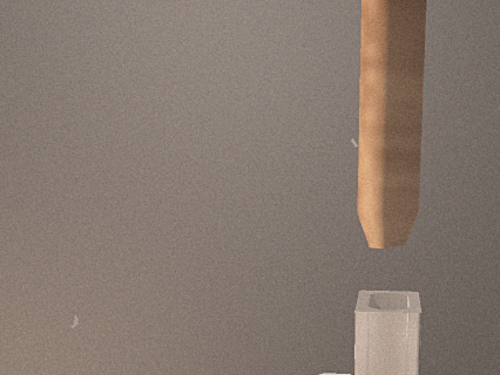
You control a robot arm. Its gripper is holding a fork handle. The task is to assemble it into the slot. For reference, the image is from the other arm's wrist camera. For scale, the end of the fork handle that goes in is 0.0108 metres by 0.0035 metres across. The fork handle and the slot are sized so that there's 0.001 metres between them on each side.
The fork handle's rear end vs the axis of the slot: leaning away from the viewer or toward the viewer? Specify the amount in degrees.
1° away
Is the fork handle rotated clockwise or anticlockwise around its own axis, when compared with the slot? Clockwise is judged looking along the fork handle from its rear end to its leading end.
clockwise
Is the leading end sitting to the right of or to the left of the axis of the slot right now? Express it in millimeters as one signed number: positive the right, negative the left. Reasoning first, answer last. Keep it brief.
Leading end at x=388, y=245, slot at x=388, y=300
Gap along the axis ≈ 9.0 mm
Pushed straight in, it lands at x=386, y=319
Its miss has a component of 1.9 px to the left
Scale that way ≈ 7.72 px/mm
Offset = 1.9 / 7.72 = 0.2 mm
Final answer: -0.2
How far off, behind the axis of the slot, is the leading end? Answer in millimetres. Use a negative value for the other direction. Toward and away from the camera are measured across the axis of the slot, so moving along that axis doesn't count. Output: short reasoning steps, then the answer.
Leading end at x=388, y=245, slot at x=388, y=300
Gap along the axis ≈ 9.0 mm
Pushed straight in, it lands at x=386, y=319
Its miss has a component of 18.9 px toward the viewer
Scale that way ≈ 1.48 px/mm
Offset = 18.9 / 1.48 = 12.8 mm
Final answer: -12.8
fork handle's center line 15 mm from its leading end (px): x=391, y=115
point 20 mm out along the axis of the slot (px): x=392, y=148
